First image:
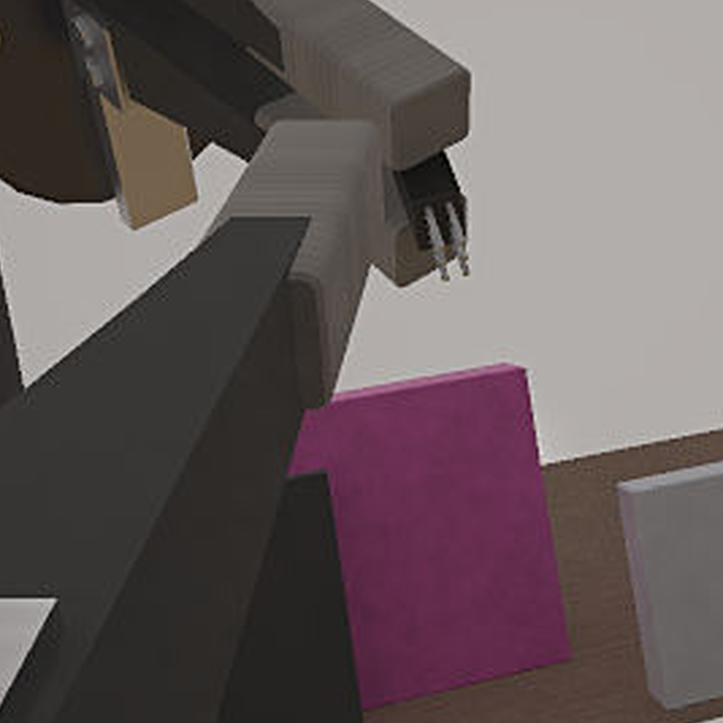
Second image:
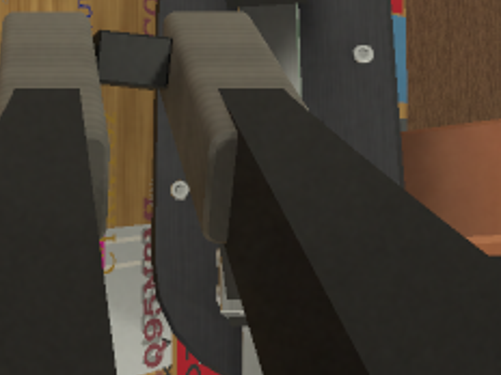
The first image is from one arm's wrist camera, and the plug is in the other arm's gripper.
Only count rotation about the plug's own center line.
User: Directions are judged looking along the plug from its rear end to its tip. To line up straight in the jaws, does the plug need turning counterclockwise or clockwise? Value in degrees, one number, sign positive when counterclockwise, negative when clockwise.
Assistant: 6
